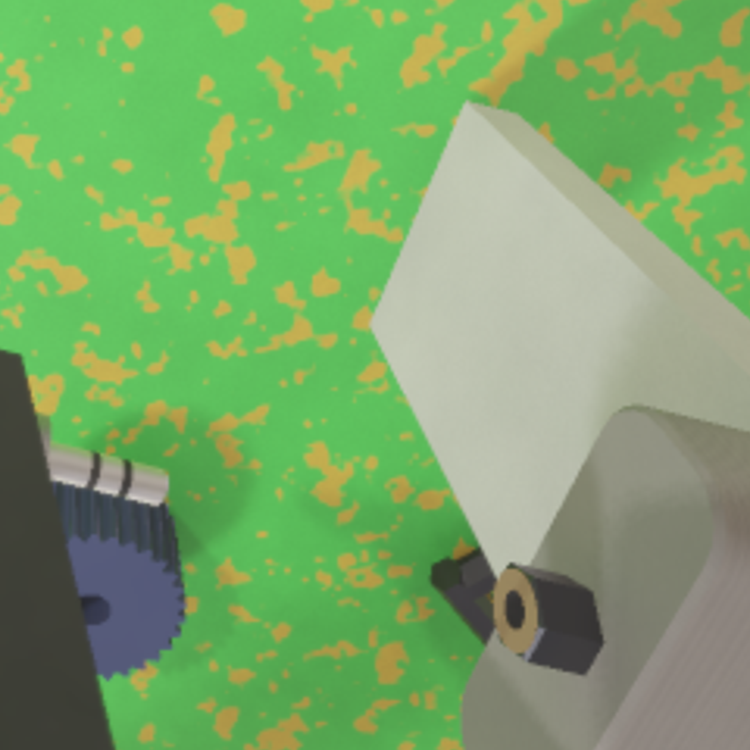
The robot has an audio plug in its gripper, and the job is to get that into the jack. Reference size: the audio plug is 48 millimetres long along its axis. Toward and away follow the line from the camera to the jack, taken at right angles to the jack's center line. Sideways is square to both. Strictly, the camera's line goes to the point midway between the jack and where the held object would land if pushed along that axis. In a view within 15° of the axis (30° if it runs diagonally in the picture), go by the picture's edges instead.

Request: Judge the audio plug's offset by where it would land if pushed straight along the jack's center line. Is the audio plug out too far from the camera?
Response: No
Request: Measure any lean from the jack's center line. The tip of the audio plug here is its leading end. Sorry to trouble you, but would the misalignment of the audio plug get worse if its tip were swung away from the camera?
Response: Yes
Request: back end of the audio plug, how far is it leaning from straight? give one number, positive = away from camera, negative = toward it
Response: -5°
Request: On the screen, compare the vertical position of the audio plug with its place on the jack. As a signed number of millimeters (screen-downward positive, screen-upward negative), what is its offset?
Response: -3.7 mm
